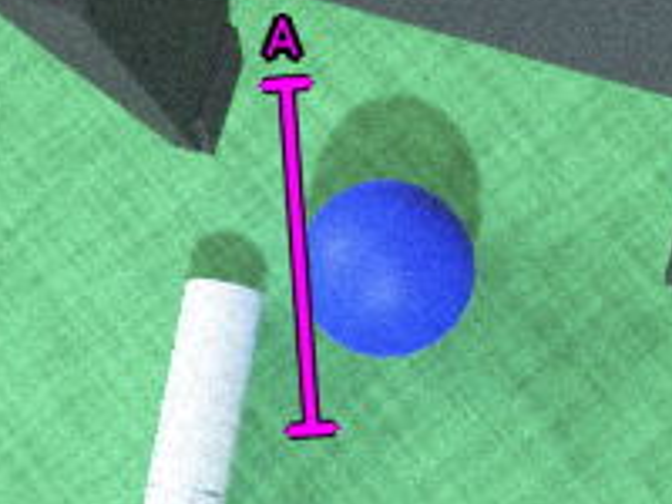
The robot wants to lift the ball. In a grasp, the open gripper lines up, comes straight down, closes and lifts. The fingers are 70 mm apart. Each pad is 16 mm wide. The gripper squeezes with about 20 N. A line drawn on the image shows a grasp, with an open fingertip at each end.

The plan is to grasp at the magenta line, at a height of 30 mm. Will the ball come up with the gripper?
No.
